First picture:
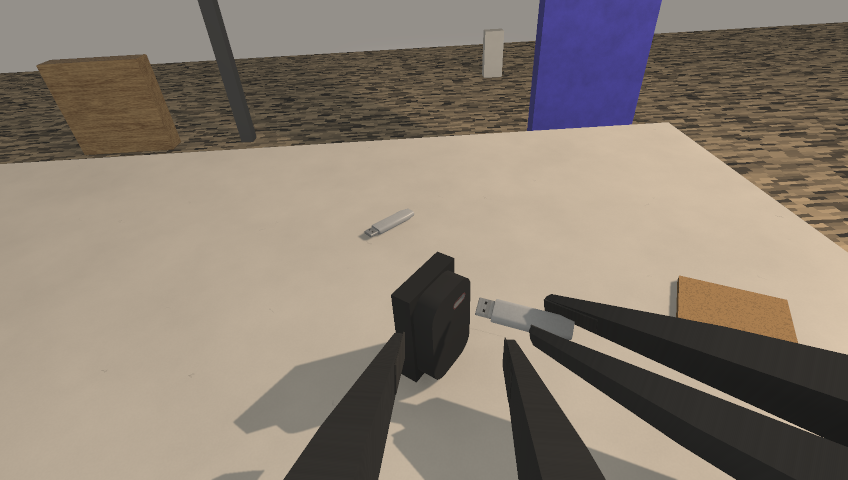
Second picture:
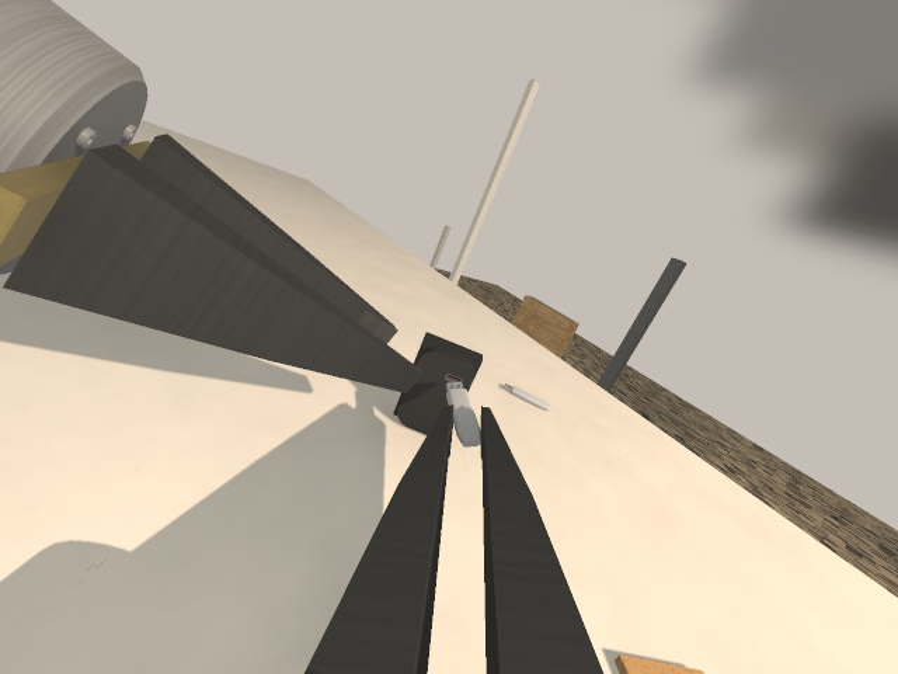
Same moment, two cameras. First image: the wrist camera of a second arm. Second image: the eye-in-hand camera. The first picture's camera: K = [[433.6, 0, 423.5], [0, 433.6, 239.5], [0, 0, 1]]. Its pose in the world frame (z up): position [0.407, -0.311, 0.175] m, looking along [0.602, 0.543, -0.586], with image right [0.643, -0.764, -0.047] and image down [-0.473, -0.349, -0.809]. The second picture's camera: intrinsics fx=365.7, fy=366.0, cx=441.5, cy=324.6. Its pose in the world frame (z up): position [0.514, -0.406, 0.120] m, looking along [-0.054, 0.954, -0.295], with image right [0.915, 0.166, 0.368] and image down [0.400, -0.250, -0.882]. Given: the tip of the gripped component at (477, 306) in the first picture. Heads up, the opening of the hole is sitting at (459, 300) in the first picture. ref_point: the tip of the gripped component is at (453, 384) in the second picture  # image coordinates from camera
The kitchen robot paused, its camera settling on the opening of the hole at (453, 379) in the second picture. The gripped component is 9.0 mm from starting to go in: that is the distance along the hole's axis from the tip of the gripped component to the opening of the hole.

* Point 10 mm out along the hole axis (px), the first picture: (479, 309)
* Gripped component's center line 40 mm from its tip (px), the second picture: (471, 443)
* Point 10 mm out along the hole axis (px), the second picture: (452, 387)
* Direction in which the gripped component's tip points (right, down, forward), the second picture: [-0.15, -0.46, 0.87]
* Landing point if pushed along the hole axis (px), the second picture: (454, 376)
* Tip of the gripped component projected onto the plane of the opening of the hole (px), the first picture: (459, 298)

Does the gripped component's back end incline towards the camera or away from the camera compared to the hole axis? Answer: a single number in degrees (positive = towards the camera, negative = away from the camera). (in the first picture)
-16

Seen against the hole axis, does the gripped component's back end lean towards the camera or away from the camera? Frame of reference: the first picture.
Away

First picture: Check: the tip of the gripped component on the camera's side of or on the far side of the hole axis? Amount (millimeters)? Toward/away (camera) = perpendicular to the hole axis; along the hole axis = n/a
Camera's side, 1 mm

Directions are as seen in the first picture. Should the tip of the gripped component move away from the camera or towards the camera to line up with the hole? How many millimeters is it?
Away, 1 mm

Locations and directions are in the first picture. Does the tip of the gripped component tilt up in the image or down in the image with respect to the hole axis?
Down

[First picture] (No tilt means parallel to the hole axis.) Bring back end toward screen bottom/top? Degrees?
Toward screen bottom, 9°

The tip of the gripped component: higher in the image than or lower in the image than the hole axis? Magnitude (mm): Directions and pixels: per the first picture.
Higher, 1 mm

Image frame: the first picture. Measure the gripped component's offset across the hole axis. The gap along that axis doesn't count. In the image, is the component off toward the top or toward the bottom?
Top

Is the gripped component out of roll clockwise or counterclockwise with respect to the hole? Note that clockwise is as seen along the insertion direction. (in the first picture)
Counterclockwise

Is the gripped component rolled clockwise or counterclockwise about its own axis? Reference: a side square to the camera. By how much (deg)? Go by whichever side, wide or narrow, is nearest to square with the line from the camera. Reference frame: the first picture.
Clockwise, 23°
